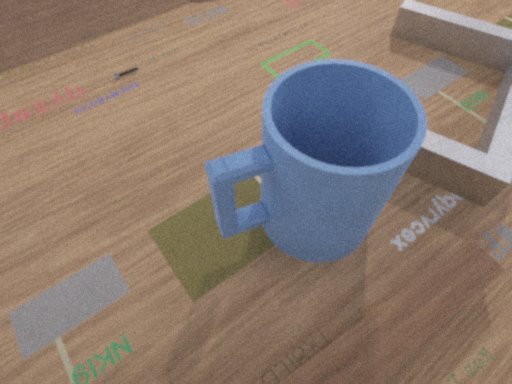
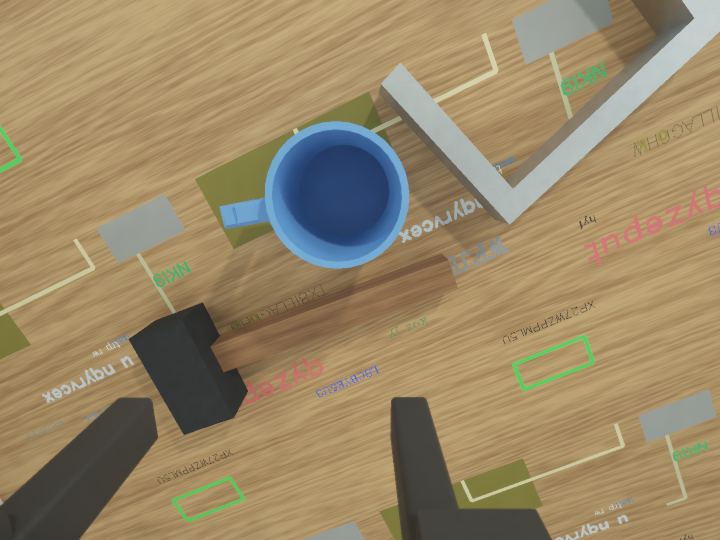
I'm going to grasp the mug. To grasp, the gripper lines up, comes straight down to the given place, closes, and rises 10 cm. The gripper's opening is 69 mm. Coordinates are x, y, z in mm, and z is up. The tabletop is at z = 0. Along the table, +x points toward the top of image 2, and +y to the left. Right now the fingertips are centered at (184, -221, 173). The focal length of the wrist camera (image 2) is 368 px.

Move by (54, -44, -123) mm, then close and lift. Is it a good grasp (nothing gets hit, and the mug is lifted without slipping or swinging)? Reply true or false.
true

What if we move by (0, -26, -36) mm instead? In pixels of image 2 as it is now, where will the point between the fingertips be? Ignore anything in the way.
(362, 359)

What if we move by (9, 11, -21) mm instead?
(254, 356)

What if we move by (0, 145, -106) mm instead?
(64, 300)

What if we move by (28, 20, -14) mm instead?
(215, 311)
